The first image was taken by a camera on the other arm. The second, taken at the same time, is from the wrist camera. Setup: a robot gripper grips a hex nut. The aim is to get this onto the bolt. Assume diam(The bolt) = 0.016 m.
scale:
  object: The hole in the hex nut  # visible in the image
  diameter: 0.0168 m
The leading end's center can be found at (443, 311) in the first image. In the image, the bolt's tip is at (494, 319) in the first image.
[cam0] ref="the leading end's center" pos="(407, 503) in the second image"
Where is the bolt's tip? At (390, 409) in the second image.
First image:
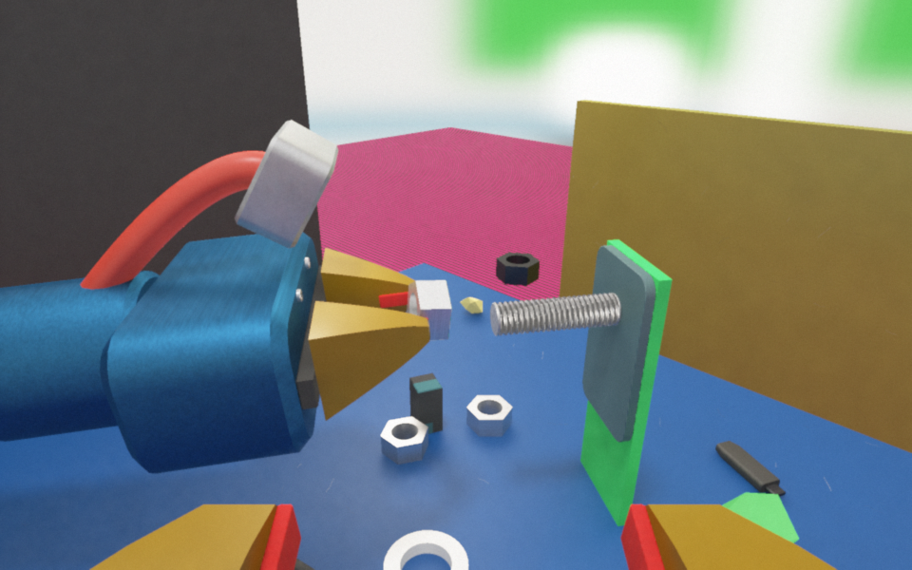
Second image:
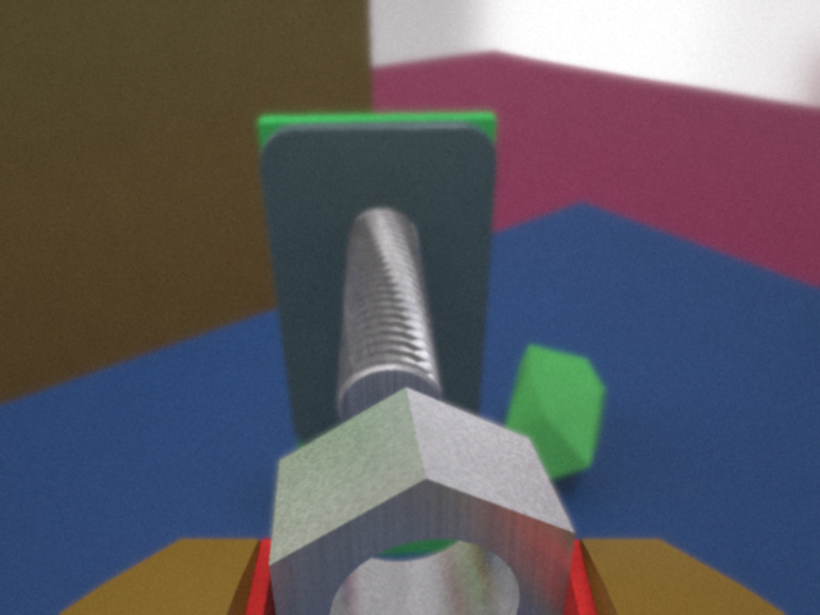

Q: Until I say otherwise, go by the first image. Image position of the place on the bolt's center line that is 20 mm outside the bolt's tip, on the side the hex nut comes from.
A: (451, 323)
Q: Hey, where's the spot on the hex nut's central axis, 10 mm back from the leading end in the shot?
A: (421, 311)
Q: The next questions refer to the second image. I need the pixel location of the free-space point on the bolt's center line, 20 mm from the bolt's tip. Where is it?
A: (395, 519)
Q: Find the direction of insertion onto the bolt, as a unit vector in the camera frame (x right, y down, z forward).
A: [-0.06, -0.51, 0.86]
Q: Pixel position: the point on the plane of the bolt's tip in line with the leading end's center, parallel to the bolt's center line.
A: (398, 369)
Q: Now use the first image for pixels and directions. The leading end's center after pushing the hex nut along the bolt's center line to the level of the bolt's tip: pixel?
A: (495, 306)
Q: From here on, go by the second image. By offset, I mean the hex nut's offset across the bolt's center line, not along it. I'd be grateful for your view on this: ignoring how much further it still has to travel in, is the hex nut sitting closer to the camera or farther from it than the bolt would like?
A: closer
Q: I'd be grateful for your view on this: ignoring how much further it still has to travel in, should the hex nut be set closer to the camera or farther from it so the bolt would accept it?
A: farther
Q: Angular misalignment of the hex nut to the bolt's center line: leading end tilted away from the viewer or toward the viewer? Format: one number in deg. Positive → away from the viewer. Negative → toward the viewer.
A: 6
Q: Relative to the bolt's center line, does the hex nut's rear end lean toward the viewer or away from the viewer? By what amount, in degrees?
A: 6° toward
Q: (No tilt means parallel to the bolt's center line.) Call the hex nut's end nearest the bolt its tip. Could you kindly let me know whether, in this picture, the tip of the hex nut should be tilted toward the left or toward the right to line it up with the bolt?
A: The tip should be tilted toward the right.
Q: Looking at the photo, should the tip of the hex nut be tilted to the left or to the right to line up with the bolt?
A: To the right.
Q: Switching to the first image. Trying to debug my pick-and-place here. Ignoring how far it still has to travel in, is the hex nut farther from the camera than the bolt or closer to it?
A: Closer
